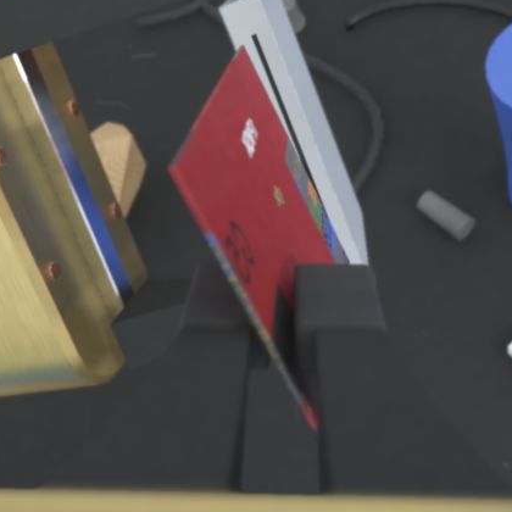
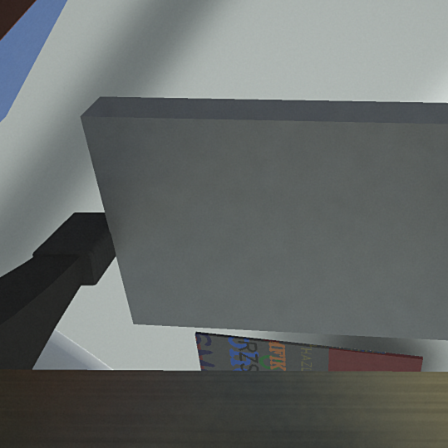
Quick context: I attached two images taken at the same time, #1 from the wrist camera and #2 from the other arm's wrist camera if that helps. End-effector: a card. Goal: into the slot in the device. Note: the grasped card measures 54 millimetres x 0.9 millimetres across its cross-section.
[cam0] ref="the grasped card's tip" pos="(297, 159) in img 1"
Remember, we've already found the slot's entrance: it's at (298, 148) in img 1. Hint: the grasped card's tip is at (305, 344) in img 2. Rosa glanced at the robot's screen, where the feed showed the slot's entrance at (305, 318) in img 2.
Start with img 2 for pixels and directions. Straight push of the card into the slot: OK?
Not yet. Twist the card 4.3° clockwise, as seen from its rear end. Then guide it straight in.

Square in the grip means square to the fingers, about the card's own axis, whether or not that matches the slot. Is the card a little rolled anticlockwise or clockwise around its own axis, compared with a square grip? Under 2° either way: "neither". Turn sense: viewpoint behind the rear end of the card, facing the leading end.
anticlockwise

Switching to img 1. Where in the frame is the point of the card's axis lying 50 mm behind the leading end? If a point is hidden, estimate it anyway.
(289, 247)

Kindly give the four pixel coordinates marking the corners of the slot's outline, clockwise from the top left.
(252, 40), (257, 38), (339, 246), (335, 247)

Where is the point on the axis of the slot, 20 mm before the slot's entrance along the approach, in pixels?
(295, 174)

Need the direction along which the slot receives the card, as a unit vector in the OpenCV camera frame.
[0.06, -0.40, 0.92]

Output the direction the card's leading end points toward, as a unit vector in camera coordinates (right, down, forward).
[0.06, -0.40, 0.92]

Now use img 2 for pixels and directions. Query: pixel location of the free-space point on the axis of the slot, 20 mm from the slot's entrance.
(306, 376)

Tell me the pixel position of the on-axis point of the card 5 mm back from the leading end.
(305, 358)

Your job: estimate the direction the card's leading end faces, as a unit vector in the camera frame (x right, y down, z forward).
[-0.02, -0.82, -0.57]

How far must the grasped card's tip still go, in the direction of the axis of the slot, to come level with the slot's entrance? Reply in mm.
8.7 mm

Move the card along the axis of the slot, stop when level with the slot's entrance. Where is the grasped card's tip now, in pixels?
(305, 317)

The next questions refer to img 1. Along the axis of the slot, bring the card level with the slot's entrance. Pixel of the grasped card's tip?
(298, 148)
